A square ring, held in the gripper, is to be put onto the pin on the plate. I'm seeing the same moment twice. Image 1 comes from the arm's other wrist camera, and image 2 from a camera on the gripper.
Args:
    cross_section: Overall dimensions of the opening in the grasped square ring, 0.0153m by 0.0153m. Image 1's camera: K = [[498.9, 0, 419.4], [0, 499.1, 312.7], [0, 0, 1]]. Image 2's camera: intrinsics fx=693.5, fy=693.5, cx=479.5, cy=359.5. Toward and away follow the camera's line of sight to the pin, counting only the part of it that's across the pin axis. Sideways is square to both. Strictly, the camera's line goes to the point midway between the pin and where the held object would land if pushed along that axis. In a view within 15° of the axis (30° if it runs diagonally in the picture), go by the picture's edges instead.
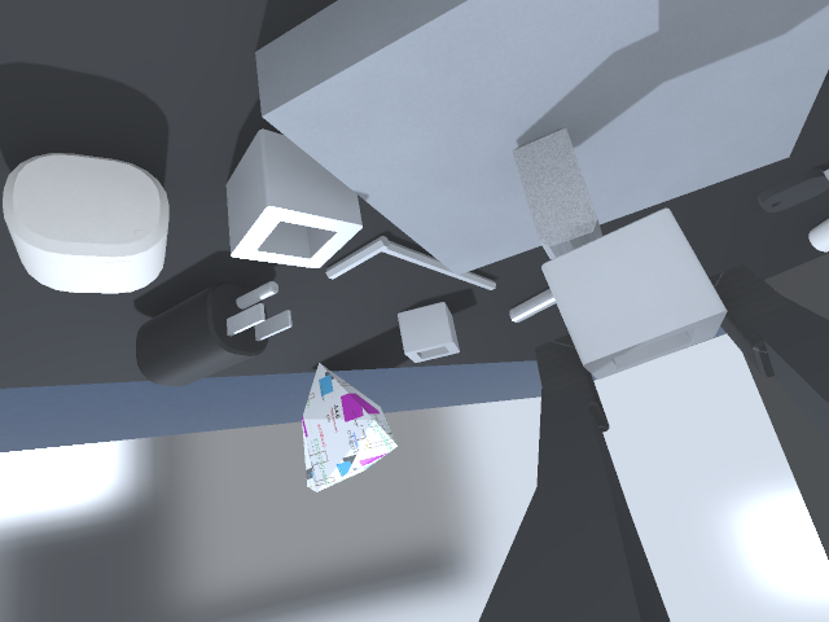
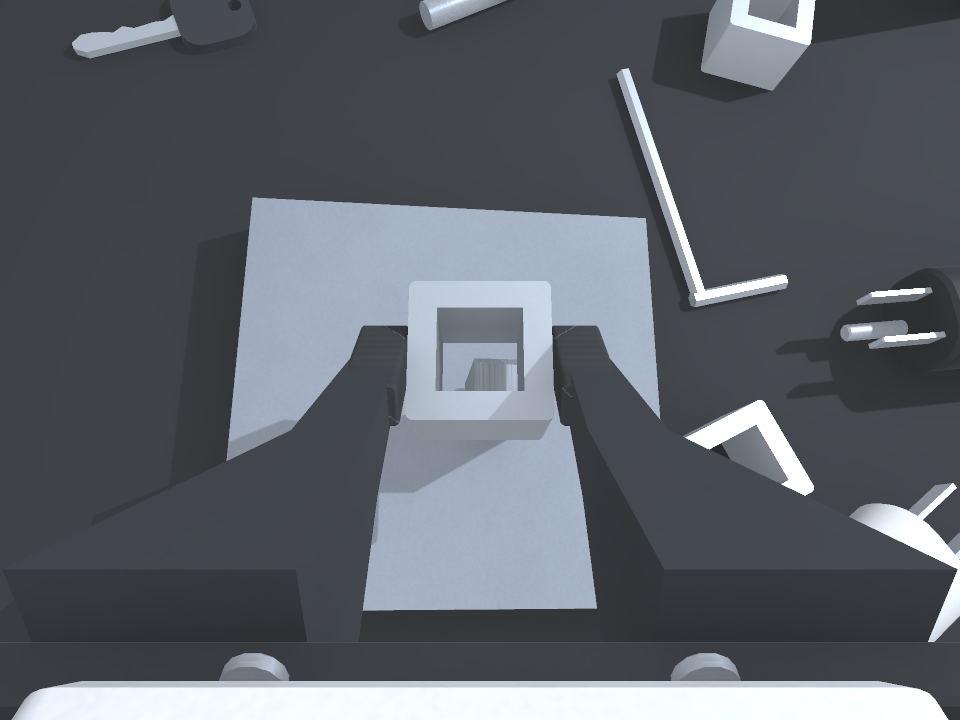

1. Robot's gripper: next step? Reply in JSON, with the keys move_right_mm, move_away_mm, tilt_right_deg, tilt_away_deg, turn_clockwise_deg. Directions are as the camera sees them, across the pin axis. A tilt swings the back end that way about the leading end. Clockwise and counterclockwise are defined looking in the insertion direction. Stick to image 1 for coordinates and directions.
{"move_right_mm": -5.8, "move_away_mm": 0.0, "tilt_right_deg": -6, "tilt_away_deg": 0, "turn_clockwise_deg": 0}
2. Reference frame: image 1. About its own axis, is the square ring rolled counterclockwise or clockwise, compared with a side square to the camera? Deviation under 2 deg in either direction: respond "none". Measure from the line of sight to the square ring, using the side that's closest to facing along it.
Clockwise
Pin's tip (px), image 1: (574, 246)
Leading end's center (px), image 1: (607, 257)
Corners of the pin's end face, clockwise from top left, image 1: (549, 247), (593, 231), (597, 246), (557, 260)
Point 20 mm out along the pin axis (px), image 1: (601, 331)
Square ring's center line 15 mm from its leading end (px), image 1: (638, 320)
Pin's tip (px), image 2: (504, 385)
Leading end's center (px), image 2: (480, 378)
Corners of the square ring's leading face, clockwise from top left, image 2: (419, 319), (540, 319), (543, 440), (416, 440)
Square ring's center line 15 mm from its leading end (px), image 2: (480, 358)
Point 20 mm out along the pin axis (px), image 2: (519, 360)
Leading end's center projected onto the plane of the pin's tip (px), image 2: (477, 384)
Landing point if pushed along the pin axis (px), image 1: (600, 237)
